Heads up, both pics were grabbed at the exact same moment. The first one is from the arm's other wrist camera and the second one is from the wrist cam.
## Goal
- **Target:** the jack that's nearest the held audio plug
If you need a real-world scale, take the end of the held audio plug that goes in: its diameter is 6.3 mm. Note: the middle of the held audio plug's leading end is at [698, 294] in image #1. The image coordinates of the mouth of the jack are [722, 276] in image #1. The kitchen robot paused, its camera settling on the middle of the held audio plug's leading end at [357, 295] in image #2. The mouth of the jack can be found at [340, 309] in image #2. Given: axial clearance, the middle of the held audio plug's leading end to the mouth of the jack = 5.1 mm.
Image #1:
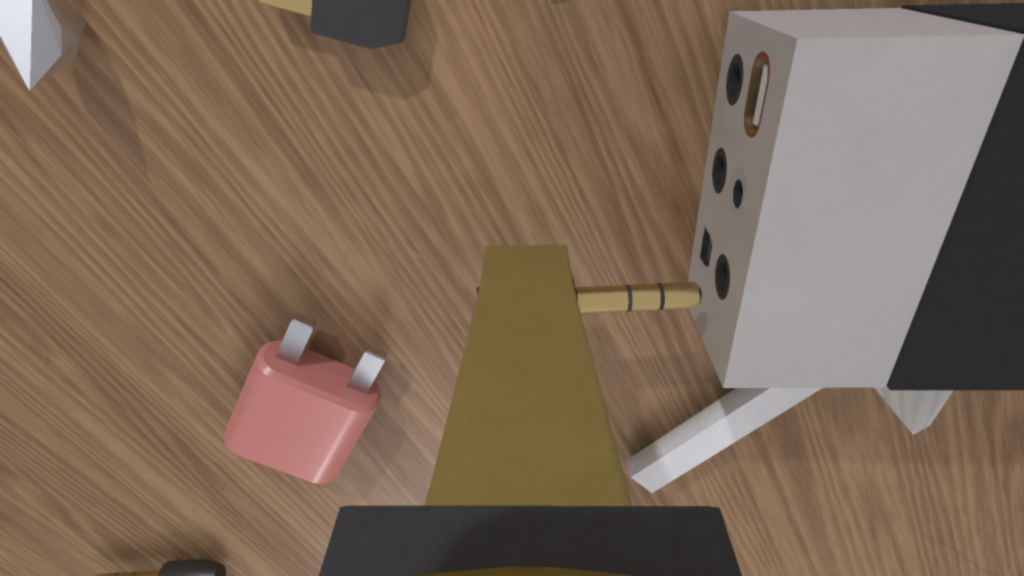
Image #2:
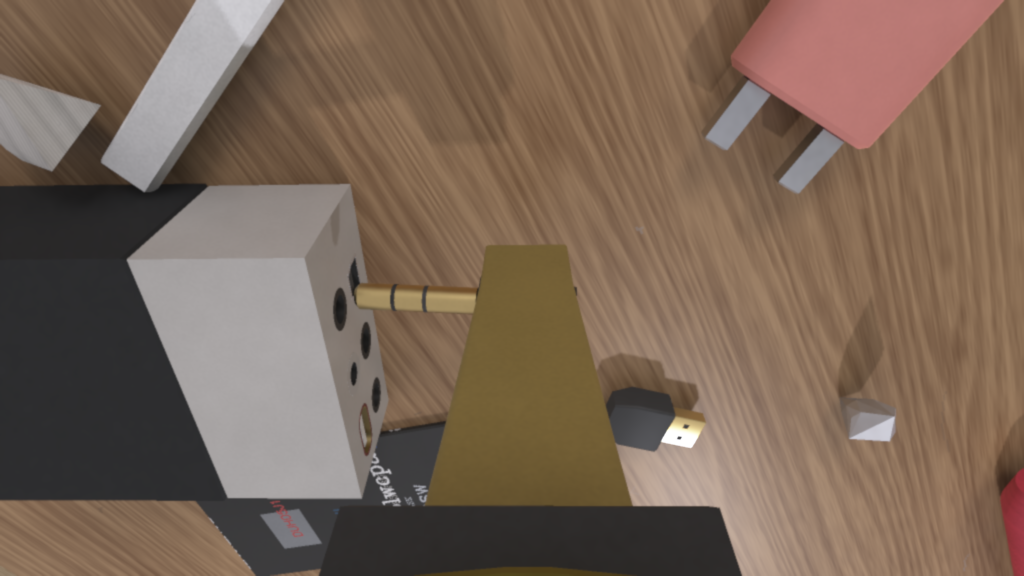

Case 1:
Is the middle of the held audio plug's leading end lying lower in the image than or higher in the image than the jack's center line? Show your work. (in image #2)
Tip at [357, 295], jack at [340, 309]
Gap along the axis ≈ 5.1 mm
Pushed straight in, it lands at [336, 295]
Its miss has a component of 13.4 px up in the image
Scale that way ≈ 4.14 px/mm
Offset = 13.4 / 4.14 = 3.2 mm
Answer: Higher
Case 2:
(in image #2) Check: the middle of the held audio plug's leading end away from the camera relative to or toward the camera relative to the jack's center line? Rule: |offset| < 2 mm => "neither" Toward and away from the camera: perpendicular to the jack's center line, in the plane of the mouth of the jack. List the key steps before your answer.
Image #2: tip at [357, 295], jack at [340, 309]
Image #1: tip at [698, 294], jack at [722, 276]
Let g be the gap along the axis, d the offset away from image #2's camera, and s the offset downward in image #2
s ≈ -3.2 mm
In image #2 it looks 3.9 mm out along the axis: 0.95 g + 0.3 d = 3.9
In image #1 it looks 4.1 mm across the axis (down is positive): -0.9 d - 0.44 s = 4.1
Solving: g = 5.0 mm, d = -3.0 mm
Answer: Toward
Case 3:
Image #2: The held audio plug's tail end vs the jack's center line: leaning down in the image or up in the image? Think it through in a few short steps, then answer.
Tip at [357, 295]
20 mm back along its center line: [439, 299]
If it were straight, that would be at [440, 295]
The difference has a component of 4.3 px down in the image
At about 4.23 px/mm, that's 4.3 / 4.23 = 1.0 mm
Its tail end leans asin(1.0 / 20) = 3° that way, so its tip points up in the image
Answer: Down
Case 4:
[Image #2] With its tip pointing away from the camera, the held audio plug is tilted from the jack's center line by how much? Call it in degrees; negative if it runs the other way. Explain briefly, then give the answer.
If it were straight, the held audio plug would be seen about 74° from end-on
It's seen about 70° from end-on
Its tail end leans 74 - 70 = 4° toward the camera, so its tip points away from the camera
Answer: 4
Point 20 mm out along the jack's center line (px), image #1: [635, 277]
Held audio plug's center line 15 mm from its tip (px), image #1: [635, 297]
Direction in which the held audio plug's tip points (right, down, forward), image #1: [1.00, -0.05, 0.05]
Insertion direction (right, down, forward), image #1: [1.00, -0.01, -0.03]
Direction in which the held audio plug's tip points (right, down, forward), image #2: [-0.99, -0.04, 0.10]
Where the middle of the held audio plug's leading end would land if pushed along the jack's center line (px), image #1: [720, 294]
